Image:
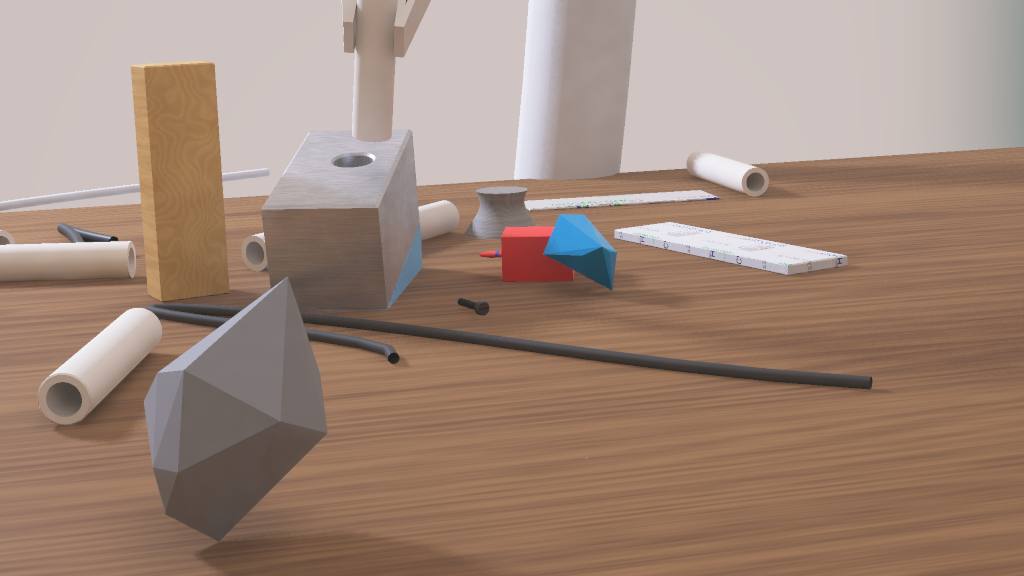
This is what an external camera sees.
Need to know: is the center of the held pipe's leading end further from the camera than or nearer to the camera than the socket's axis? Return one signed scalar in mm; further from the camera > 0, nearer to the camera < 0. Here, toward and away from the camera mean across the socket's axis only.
1.9
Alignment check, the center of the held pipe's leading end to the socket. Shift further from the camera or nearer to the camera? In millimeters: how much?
1.9 mm nearer
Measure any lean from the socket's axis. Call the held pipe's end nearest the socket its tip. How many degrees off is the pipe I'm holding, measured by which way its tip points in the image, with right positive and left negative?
-7°
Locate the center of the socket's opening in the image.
[353, 159]
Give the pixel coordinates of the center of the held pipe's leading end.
[371, 135]
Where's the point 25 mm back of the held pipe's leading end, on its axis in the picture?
[374, 78]
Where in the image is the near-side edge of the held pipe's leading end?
[372, 142]
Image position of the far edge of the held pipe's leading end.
[371, 129]
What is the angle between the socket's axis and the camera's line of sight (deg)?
71
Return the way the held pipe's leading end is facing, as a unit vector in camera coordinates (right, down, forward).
[-0.08, 0.91, 0.41]
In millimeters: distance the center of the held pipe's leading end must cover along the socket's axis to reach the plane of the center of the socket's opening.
9.4 mm
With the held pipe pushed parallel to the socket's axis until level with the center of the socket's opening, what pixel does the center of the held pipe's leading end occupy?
[373, 156]
